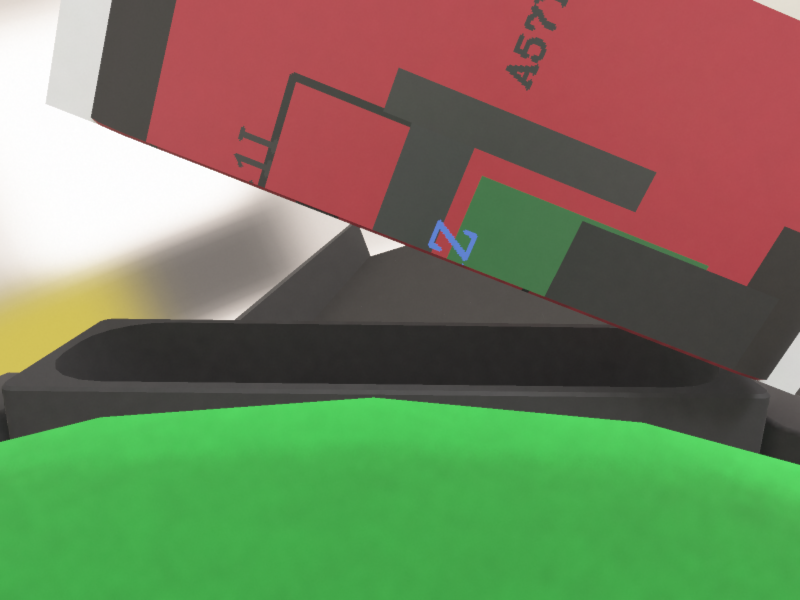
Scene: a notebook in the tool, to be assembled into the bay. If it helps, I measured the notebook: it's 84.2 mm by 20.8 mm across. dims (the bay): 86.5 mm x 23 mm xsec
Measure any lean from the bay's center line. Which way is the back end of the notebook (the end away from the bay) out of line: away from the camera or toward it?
Toward it

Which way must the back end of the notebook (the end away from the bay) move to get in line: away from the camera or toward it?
Away from the camera

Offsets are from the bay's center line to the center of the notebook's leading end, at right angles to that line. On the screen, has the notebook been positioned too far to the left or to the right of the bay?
It has been positioned too far to the right.

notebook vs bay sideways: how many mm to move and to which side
6.1 mm, left

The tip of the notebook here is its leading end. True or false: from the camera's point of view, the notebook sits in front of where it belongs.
True

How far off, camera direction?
7.0 mm too close to the camera.

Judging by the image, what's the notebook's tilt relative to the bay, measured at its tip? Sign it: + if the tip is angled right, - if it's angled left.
-20.0°

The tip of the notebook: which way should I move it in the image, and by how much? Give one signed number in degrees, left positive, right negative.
-20.0°
